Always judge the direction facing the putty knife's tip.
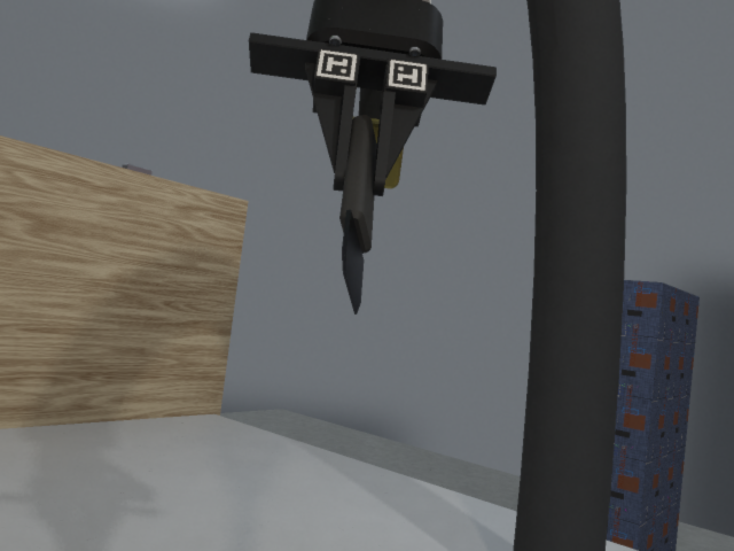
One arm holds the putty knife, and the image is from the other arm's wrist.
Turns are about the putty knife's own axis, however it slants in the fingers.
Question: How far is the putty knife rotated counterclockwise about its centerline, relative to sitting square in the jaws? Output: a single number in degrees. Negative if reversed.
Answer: 18
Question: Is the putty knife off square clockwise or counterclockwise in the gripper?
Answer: counterclockwise
